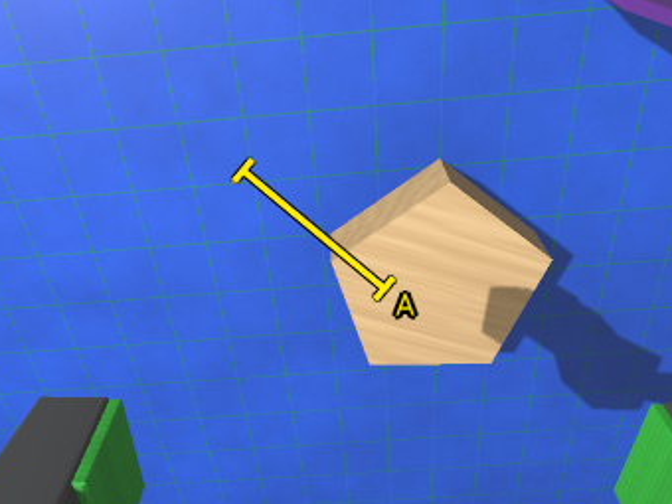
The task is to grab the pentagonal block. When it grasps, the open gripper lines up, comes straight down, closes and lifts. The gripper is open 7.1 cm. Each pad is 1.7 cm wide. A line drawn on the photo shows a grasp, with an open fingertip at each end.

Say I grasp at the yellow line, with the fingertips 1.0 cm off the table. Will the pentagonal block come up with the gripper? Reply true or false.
false
